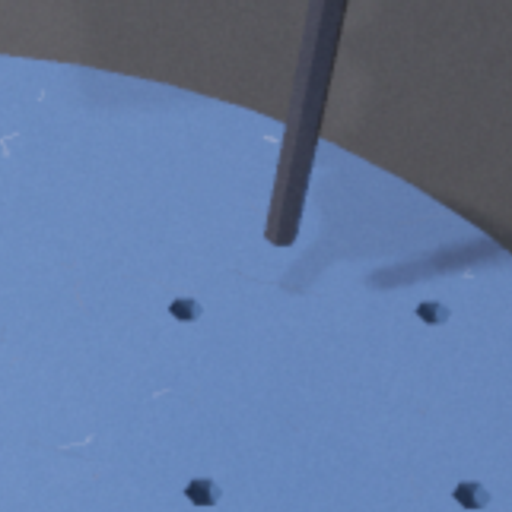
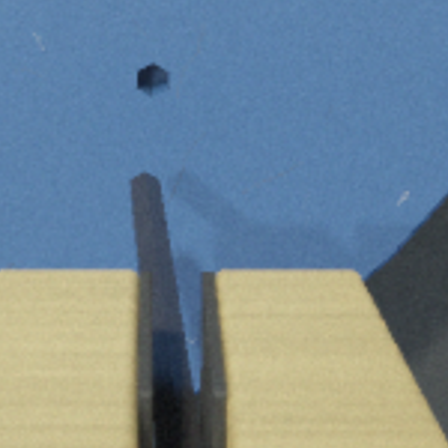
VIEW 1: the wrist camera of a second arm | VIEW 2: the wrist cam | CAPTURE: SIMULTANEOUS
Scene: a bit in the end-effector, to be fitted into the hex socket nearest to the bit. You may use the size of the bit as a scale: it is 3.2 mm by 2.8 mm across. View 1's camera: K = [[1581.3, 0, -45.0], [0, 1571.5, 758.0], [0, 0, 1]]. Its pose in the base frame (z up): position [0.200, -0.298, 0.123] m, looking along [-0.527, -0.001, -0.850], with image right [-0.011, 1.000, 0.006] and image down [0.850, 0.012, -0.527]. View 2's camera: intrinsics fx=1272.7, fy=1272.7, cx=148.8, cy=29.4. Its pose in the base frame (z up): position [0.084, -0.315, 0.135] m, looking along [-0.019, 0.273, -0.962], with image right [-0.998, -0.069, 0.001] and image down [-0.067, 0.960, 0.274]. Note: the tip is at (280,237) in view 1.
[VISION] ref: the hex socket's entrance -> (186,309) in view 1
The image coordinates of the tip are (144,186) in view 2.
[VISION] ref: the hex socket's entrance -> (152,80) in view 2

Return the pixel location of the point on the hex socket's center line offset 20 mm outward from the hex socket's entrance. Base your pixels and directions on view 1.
(216,133)
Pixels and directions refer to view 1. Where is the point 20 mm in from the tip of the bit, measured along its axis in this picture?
(322,34)
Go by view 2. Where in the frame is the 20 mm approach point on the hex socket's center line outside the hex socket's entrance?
(153,154)
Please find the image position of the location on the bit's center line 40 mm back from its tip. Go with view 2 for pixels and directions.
(177,434)
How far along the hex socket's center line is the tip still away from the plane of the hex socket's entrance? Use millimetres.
9.0 mm
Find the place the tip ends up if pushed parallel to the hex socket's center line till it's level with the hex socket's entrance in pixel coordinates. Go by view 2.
(145,151)
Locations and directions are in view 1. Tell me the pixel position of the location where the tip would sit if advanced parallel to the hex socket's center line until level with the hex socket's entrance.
(263,312)
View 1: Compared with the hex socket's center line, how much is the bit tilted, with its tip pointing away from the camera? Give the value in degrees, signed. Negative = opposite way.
-3
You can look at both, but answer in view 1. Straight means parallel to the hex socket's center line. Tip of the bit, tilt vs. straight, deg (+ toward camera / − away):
3°
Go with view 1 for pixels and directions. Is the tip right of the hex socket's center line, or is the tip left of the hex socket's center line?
right
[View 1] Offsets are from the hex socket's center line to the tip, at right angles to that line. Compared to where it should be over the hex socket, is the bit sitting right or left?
right
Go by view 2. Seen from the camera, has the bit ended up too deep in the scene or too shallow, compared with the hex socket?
Too deep
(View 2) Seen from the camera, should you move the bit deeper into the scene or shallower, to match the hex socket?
Shallower
